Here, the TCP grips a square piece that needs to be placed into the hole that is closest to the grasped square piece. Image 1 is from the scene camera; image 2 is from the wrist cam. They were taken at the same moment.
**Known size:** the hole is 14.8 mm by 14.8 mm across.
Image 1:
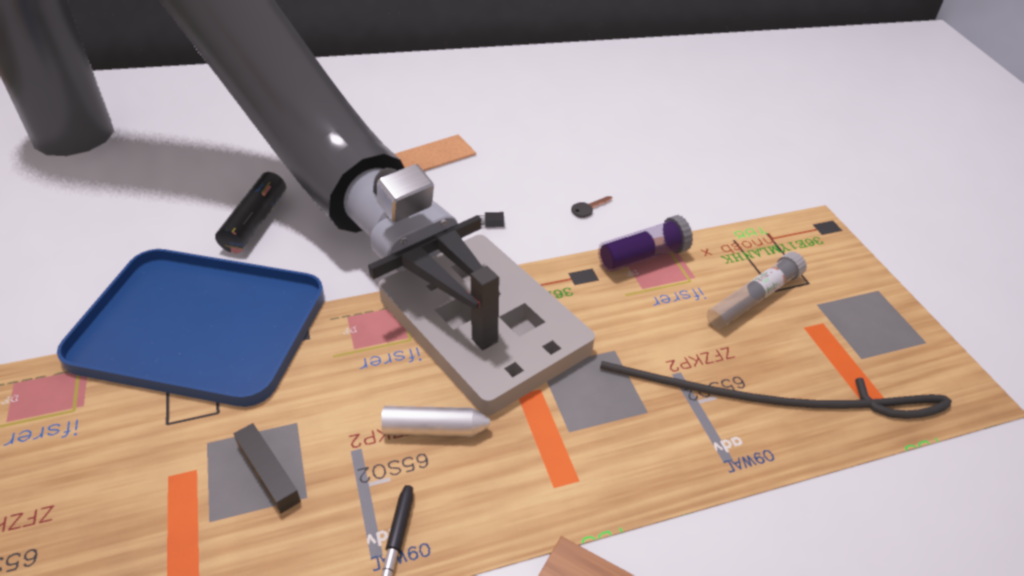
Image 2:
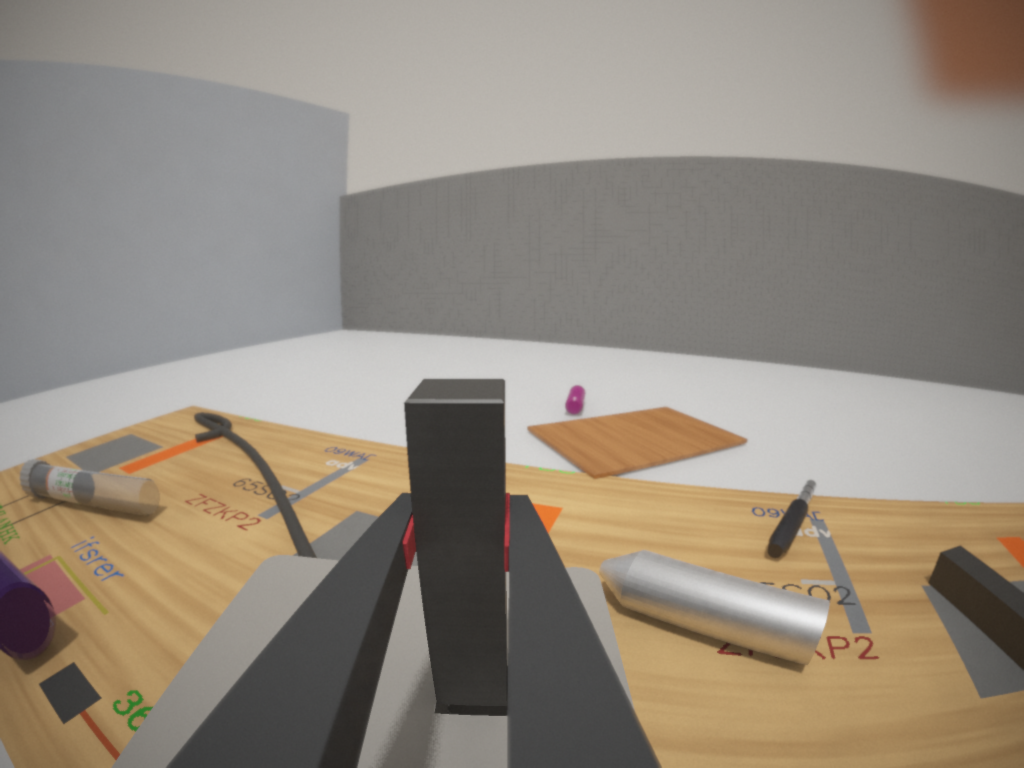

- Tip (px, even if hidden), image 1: (484, 338)
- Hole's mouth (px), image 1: (484, 340)
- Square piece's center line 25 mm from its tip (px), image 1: (484, 314)
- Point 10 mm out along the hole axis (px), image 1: (484, 330)
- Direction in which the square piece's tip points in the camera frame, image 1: [-0.02, 0.72, 0.70]
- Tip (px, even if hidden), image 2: (473, 682)
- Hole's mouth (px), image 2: (473, 689)
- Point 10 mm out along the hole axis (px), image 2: (470, 658)
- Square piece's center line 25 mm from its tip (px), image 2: (467, 593)
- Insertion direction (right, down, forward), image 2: [0.00, 0.97, 0.23]
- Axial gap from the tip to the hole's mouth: 2 mm
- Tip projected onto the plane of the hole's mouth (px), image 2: (474, 687)
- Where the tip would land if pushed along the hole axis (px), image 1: (484, 340)

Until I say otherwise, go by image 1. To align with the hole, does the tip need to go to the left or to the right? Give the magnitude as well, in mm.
0 mm

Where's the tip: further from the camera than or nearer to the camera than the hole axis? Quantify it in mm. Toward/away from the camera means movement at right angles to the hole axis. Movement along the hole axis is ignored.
0 mm

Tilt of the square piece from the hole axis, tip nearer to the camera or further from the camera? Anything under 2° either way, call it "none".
none
